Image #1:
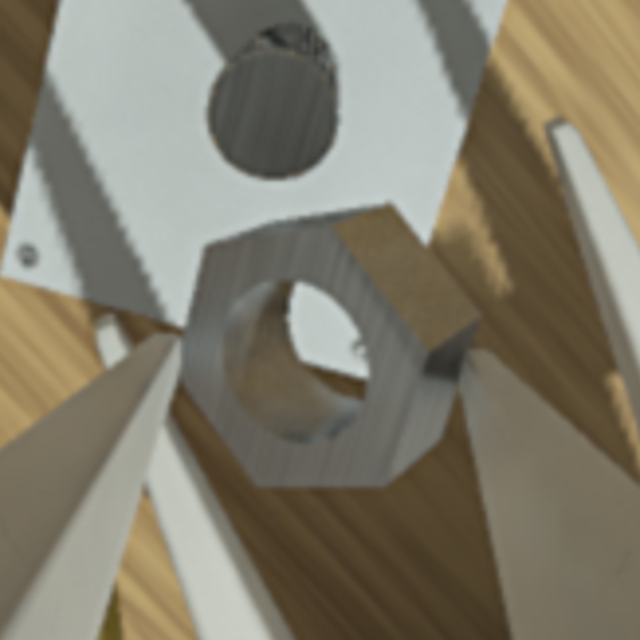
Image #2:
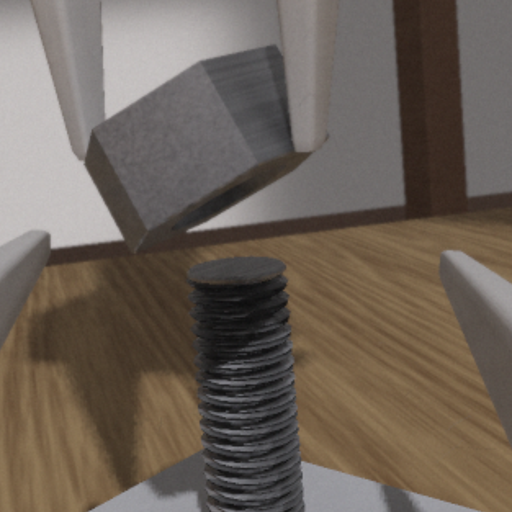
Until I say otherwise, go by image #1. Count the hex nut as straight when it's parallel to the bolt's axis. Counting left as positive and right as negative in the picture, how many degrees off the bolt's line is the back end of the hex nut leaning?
28°

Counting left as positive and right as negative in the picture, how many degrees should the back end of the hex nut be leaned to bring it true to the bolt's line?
-28°

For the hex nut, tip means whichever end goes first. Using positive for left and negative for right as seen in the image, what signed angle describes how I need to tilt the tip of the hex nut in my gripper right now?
28°

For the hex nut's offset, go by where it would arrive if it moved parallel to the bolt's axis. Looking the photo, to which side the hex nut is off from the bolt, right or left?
Right

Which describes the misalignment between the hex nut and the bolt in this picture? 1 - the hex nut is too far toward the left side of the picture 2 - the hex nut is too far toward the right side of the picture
2

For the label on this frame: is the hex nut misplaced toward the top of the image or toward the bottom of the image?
Bottom
